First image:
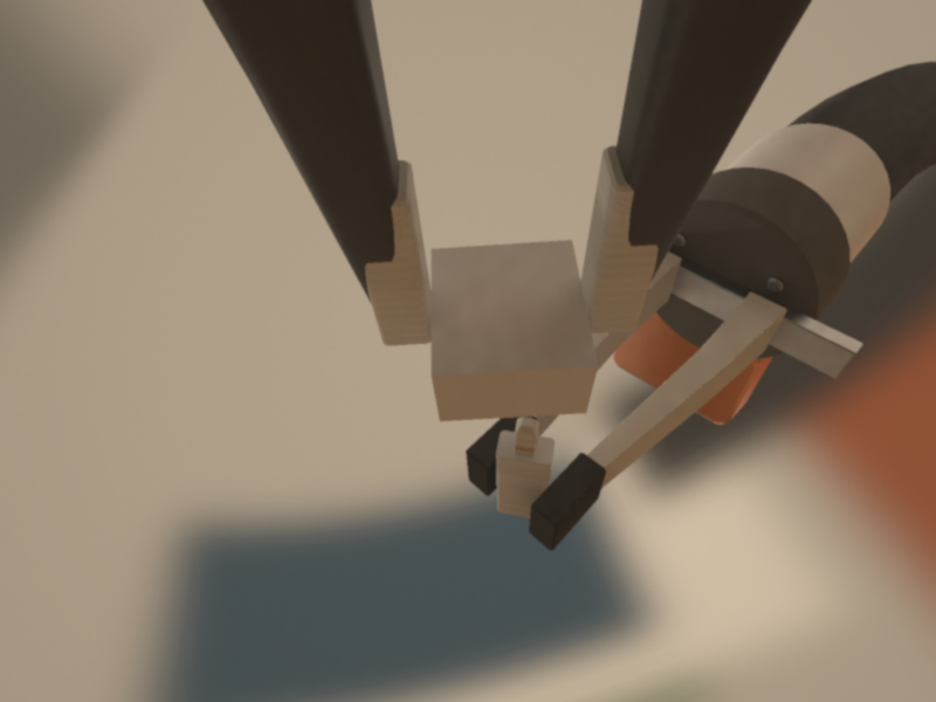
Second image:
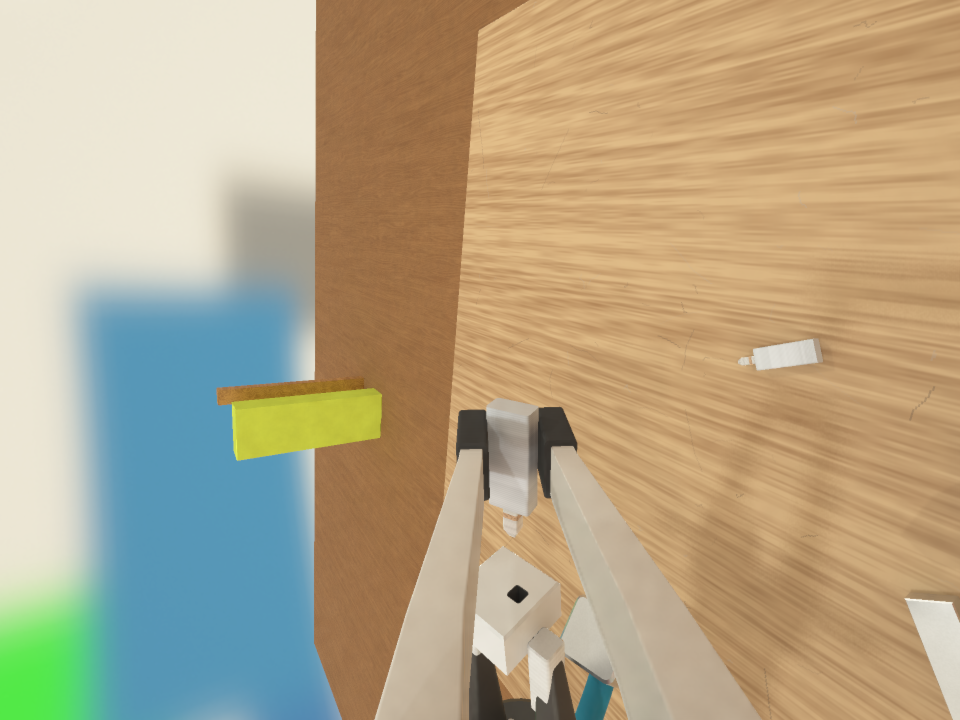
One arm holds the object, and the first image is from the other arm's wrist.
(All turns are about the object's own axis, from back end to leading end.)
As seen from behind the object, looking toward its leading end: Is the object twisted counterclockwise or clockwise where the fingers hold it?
Clockwise

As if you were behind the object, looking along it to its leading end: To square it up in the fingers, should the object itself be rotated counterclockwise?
Yes

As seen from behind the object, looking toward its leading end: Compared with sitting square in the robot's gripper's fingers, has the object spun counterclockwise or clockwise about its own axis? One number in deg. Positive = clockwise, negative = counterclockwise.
32

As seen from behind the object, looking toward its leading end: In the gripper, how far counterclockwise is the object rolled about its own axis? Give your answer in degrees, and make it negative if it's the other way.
-32

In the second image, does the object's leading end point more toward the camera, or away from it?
Away
